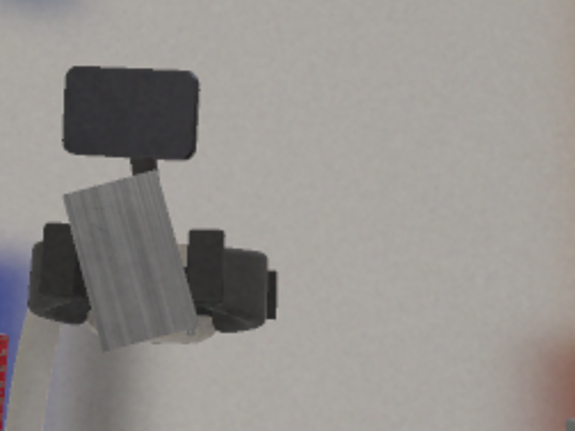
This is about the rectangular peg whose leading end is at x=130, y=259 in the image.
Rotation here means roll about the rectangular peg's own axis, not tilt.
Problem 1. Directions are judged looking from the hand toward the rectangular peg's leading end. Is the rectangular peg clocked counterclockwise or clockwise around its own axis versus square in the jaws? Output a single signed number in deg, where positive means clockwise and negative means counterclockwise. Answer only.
18.0
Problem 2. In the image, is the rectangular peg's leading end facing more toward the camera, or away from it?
toward
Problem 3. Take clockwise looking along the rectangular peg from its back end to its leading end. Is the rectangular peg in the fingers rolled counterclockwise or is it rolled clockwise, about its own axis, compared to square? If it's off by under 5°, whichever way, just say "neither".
clockwise
